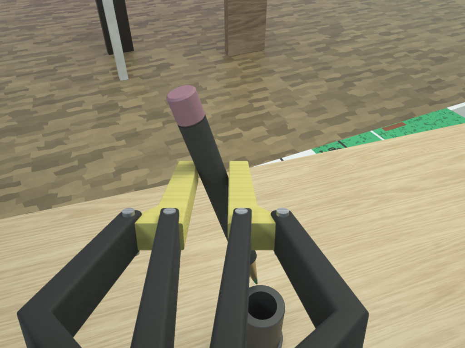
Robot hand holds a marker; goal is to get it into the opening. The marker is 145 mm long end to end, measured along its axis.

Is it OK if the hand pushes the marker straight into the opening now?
No. Tilt the marker's top 15 degrees right, pivoting on its leading end. Move the marker 4.3 mm right and 14.0 mm toward the camera. Then push it straight in.
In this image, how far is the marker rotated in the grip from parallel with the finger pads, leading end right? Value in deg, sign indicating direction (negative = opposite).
16
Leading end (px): (256, 283)
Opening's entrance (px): (261, 305)
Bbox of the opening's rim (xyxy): [246, 291, 277, 319]
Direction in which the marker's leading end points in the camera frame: [0.27, 0.75, 0.60]
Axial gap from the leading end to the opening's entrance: 2.4 mm
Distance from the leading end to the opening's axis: 14.6 mm
